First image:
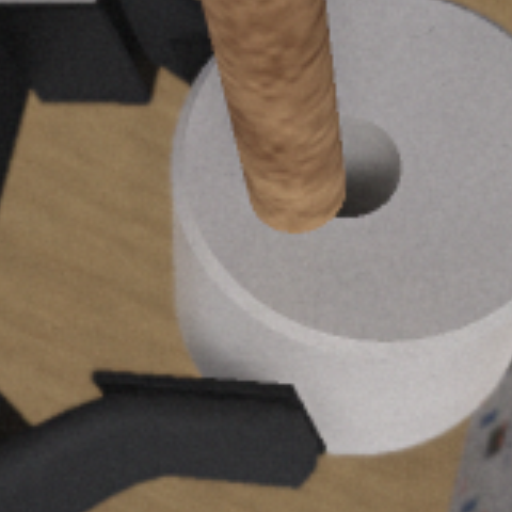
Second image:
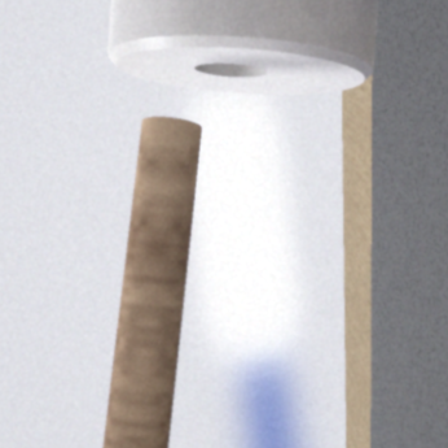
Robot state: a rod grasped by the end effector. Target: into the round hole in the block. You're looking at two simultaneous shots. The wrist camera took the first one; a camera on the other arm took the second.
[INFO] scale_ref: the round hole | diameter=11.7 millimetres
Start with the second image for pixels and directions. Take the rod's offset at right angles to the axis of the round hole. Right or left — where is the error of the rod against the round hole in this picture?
Left
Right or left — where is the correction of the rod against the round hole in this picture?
Right
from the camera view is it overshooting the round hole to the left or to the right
to the left
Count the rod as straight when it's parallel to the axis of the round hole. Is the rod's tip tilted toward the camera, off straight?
No.
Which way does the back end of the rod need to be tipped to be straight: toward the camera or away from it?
The back end needs to be tipped away from the camera.
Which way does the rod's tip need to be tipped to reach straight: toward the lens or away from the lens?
Toward the lens, by 8°.
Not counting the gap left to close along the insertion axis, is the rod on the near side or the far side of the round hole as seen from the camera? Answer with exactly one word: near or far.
near
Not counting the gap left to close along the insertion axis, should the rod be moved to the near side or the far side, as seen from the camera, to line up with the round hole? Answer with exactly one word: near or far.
far
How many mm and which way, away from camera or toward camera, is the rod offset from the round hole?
3.5 mm toward the camera.
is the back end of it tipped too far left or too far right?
left
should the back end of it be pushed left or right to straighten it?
right
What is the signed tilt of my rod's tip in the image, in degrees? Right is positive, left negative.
2°
